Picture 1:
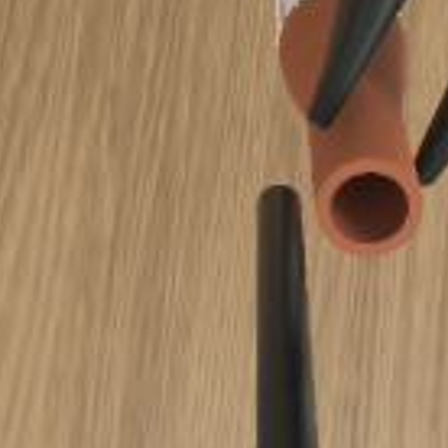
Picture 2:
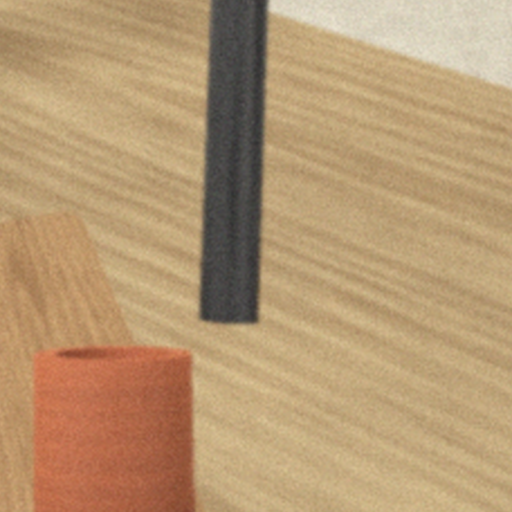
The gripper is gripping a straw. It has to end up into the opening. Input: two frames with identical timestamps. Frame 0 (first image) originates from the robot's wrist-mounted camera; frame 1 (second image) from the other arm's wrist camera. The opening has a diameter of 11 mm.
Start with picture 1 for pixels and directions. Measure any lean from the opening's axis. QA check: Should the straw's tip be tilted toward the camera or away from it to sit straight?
The tip should be tilted 5° toward the camera.

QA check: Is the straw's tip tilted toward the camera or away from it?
The tip is tilted 5° away from the camera.

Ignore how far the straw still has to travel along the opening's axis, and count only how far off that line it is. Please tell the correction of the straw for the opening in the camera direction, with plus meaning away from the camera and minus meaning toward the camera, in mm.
+3 mm

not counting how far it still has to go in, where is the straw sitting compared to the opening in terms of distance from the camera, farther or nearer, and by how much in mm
nearer, 3 mm
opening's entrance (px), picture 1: (369, 208)
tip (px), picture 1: (279, 205)
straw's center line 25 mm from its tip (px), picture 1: (281, 277)
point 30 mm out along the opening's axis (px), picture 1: (387, 317)
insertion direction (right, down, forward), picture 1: [0.00, -0.40, 0.92]
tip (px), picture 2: (228, 320)
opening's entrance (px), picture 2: (112, 353)
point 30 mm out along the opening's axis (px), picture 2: (110, 42)
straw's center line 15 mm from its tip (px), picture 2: (233, 169)
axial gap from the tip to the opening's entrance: 3 mm
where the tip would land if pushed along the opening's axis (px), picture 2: (229, 346)
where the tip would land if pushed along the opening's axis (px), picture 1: (278, 196)
